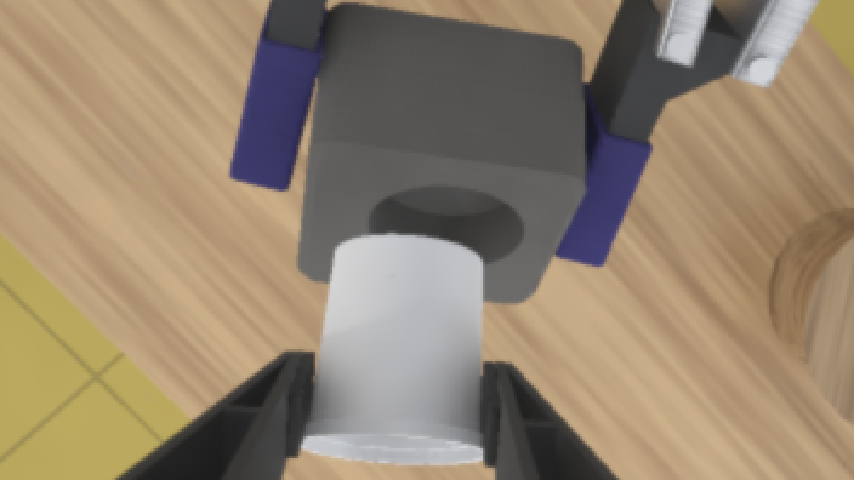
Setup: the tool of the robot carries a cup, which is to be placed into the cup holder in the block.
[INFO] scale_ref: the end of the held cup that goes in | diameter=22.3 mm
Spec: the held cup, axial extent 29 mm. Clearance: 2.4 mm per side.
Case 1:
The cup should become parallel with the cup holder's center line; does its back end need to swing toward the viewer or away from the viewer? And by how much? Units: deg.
12° toward
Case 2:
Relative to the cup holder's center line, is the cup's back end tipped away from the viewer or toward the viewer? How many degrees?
12° away
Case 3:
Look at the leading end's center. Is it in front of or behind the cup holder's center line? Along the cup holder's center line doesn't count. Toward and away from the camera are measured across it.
in front
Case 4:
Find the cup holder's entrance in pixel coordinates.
(446, 229)
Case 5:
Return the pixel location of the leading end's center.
(409, 259)
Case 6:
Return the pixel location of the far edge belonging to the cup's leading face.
(409, 281)
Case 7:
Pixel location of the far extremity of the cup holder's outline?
(443, 268)
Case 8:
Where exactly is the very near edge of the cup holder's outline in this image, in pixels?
(450, 186)
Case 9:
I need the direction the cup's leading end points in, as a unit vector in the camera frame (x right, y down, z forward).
[0.04, -0.95, 0.31]
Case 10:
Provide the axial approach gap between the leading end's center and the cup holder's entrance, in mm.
16
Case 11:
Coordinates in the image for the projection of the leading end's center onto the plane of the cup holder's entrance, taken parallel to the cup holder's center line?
(415, 173)
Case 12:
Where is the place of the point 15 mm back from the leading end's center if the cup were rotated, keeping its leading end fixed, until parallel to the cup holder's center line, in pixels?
(403, 348)
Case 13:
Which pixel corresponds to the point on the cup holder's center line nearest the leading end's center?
(442, 311)
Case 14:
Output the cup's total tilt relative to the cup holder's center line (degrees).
12
